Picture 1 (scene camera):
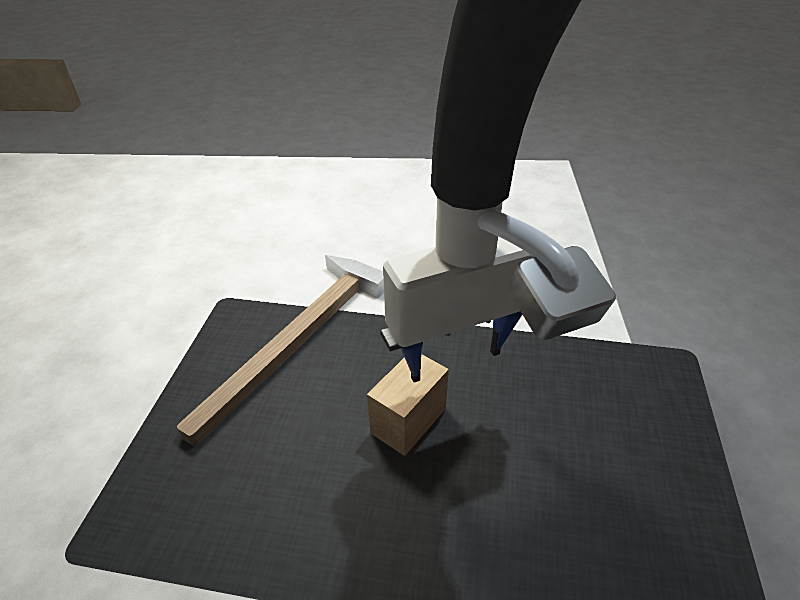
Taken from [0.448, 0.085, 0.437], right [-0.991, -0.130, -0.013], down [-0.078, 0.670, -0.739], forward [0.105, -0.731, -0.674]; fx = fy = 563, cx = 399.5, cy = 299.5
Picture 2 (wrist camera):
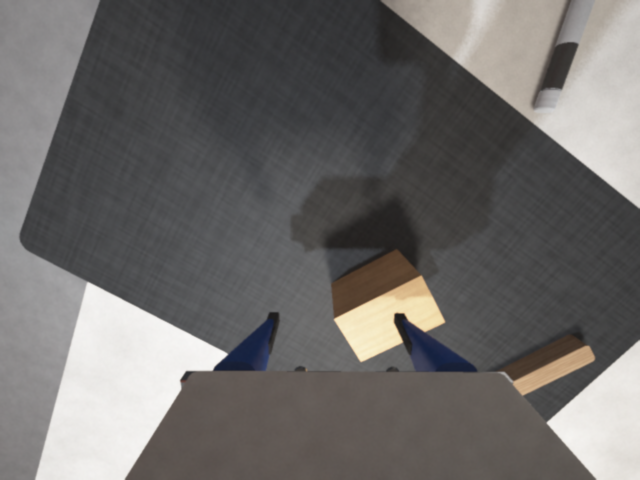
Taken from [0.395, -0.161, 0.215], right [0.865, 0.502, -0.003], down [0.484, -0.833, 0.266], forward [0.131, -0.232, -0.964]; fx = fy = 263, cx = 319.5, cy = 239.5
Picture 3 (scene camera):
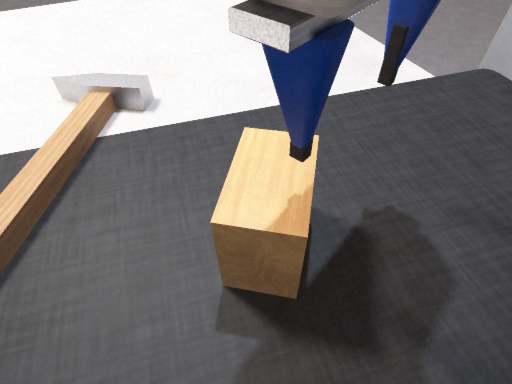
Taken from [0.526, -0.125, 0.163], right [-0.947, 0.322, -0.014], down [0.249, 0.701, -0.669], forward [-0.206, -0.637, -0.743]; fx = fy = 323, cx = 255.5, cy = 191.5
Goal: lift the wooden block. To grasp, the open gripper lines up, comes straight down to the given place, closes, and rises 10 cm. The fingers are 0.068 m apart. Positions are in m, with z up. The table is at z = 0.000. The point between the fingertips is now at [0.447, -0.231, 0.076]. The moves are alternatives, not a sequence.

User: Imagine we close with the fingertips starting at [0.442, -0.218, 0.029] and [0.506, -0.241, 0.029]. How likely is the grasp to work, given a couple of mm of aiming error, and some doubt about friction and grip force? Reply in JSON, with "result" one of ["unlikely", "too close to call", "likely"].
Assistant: {"result": "likely"}

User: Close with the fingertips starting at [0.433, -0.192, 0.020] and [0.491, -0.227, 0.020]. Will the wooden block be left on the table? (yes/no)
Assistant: yes

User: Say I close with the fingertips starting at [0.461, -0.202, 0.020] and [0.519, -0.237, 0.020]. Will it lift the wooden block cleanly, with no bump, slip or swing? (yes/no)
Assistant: yes

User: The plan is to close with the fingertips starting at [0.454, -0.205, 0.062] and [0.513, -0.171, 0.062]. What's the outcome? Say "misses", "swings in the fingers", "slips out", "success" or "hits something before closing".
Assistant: misses

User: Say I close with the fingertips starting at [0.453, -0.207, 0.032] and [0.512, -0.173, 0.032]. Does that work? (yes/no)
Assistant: no

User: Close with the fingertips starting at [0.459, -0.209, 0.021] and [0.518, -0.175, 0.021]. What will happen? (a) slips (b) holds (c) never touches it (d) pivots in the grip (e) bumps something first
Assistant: a

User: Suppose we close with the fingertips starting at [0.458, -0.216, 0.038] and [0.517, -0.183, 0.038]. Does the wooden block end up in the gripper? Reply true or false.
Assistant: false

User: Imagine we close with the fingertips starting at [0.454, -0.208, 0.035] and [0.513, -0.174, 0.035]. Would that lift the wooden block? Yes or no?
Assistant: No

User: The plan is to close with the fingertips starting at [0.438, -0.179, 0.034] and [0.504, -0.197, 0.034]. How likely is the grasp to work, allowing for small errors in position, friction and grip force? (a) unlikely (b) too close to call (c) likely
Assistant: a
